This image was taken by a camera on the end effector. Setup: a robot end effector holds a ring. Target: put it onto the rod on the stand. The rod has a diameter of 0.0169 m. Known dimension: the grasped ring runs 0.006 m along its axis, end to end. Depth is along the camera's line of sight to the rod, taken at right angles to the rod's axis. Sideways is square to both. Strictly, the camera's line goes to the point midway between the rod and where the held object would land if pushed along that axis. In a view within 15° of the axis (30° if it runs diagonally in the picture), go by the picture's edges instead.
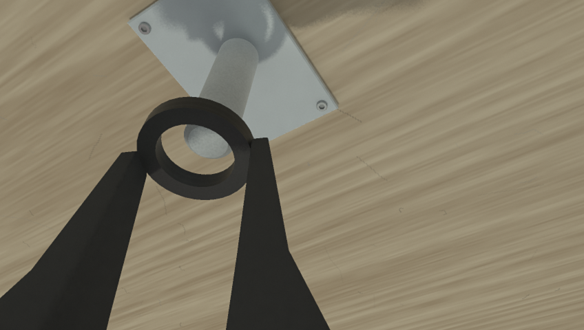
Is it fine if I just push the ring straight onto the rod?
Yes. It's lined up and straight, so slide it straight on.
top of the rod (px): (208, 142)
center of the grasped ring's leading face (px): (199, 145)
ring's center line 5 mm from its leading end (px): (196, 154)
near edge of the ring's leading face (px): (215, 101)
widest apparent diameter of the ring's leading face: 115 px
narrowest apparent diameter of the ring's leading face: 87 px
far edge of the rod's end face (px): (202, 156)
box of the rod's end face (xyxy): [188, 126, 227, 157]
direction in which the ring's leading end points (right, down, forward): [0.06, -0.62, 0.78]
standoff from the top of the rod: 0.14 cm
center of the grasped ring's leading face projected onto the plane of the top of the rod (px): (200, 142)
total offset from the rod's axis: 0.25 cm
